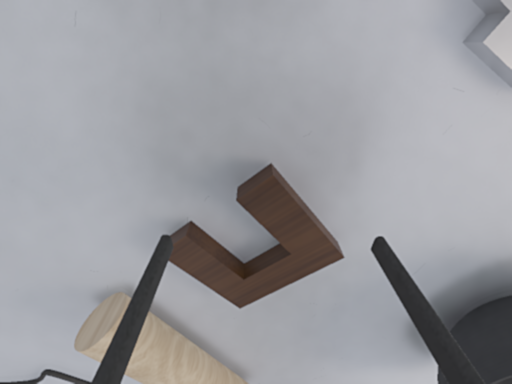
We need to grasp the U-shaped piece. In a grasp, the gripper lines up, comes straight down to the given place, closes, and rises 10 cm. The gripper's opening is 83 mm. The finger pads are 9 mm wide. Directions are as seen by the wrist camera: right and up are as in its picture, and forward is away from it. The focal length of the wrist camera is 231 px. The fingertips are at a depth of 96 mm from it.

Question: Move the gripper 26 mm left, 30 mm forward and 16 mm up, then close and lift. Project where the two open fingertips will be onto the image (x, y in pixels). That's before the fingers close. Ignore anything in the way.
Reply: (144, 199) and (296, 201)

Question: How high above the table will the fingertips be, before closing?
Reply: 3 mm

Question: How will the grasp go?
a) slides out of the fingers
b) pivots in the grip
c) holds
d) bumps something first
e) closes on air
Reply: d

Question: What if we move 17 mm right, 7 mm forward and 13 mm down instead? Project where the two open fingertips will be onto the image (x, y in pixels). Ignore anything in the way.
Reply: (217, 267) and (402, 267)

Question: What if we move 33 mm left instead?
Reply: (93, 241) and (293, 242)

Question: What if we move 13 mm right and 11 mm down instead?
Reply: (203, 268) and (401, 269)

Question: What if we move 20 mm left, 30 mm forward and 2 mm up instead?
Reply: (156, 225) and (308, 226)
